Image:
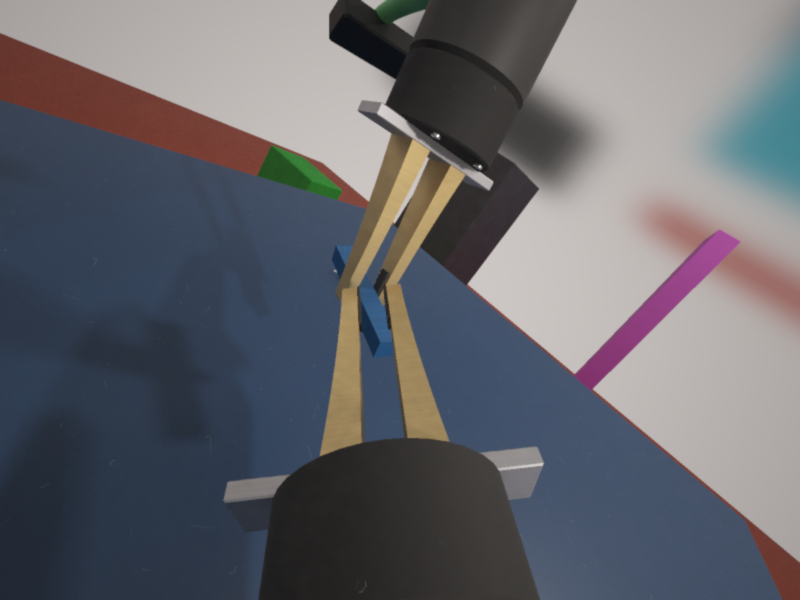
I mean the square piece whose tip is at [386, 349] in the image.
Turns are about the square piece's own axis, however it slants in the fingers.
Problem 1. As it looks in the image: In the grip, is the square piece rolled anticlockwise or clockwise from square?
anticlockwise
